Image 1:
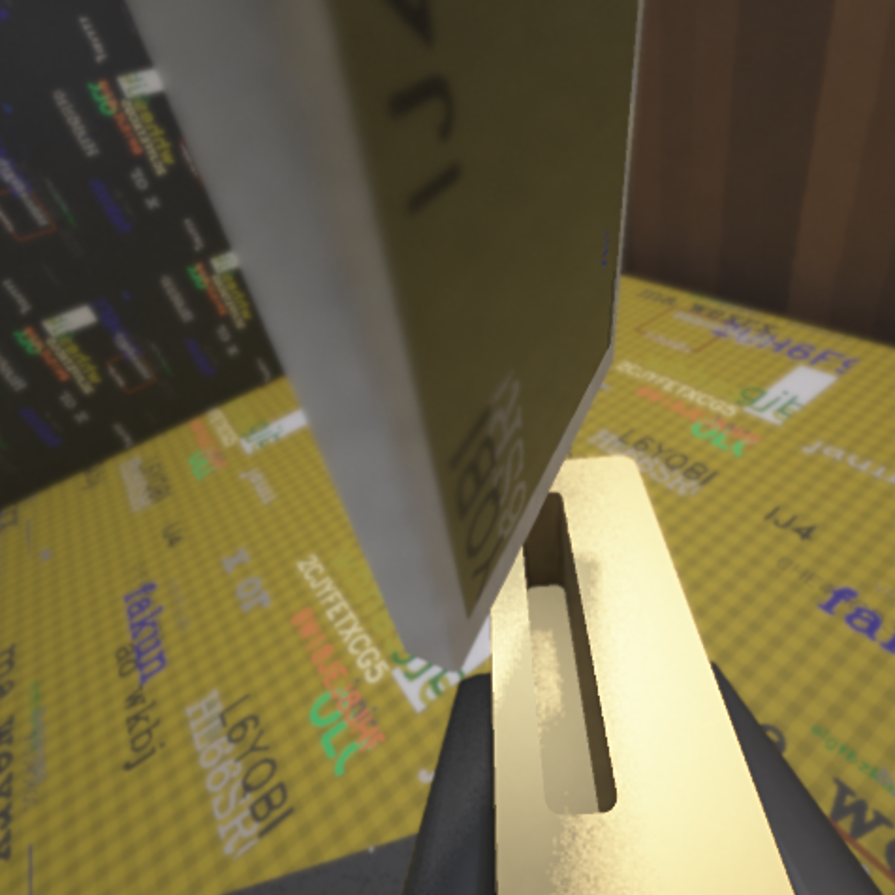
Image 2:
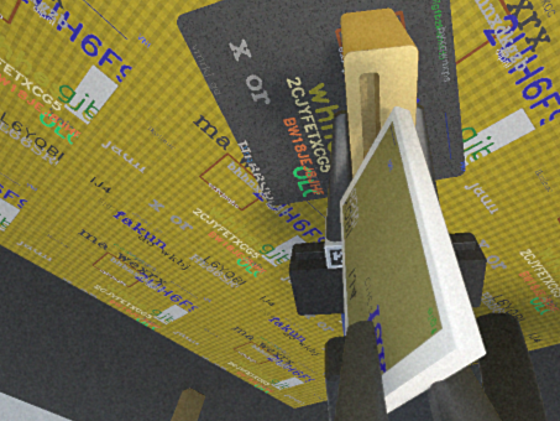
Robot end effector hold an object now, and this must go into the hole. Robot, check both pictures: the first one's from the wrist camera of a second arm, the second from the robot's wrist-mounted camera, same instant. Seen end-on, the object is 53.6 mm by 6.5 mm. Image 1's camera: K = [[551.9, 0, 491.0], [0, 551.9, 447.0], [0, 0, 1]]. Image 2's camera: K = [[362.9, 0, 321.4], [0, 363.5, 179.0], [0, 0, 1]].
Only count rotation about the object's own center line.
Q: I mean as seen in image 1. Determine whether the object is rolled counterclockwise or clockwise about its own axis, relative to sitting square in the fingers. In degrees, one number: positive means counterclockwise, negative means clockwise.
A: -26.2
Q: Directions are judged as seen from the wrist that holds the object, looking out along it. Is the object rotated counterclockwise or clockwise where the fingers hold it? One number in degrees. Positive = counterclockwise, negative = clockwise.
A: -26.2
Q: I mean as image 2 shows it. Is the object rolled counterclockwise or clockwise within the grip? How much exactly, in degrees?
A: clockwise, 26.2°
